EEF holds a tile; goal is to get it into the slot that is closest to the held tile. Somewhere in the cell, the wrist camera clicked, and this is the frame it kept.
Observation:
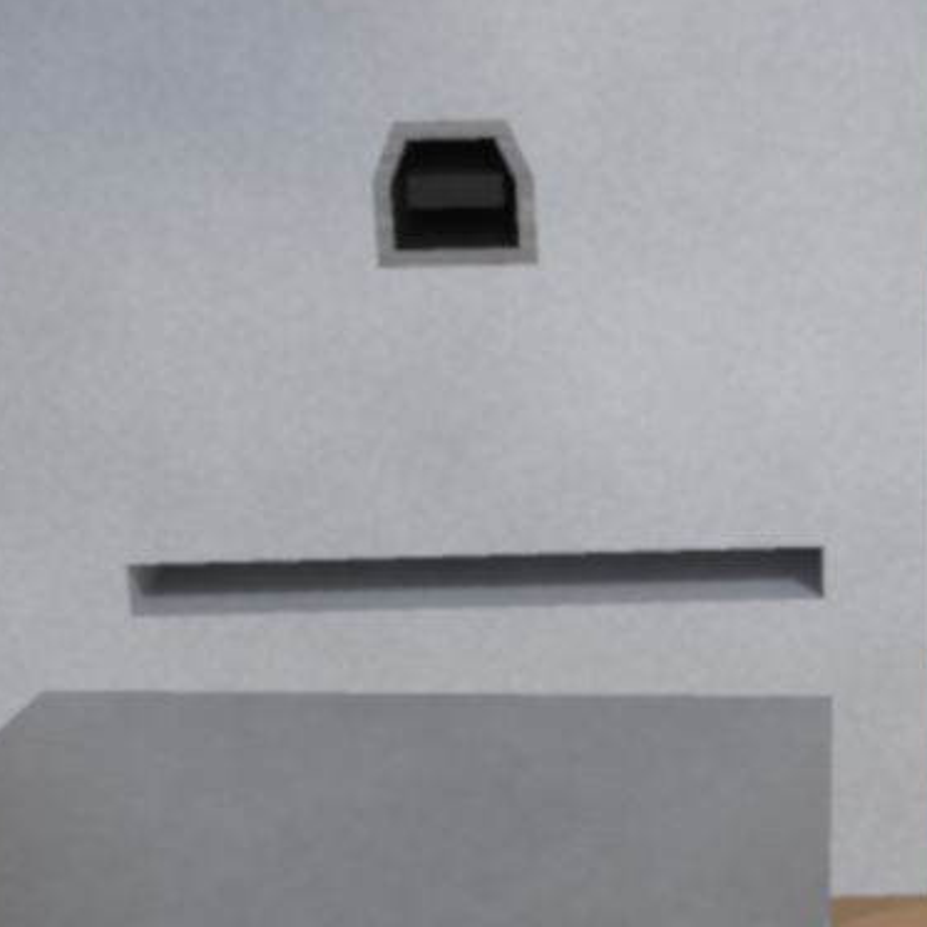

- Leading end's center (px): (437, 717)
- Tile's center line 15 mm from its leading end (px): (387, 809)
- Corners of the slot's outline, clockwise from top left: (125, 564), (823, 546), (824, 598), (131, 617)
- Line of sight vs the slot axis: 25.8 degrees
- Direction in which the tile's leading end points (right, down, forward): [0.02, -0.11, 0.99]
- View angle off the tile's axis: 21.5 degrees
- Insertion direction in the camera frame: [-0.03, -0.27, 0.96]
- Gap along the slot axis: 22 mm
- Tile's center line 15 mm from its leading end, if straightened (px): (401, 851)
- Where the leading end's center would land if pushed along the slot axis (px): (478, 563)
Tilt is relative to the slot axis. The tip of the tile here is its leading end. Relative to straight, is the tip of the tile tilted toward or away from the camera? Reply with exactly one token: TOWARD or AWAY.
AWAY
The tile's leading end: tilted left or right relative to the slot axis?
Right
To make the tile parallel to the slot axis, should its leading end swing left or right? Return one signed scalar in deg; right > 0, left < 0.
-5.0
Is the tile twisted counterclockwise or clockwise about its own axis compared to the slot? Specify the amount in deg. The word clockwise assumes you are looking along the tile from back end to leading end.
1.1 degrees clockwise
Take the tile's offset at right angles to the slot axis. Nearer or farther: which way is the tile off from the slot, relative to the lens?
Nearer
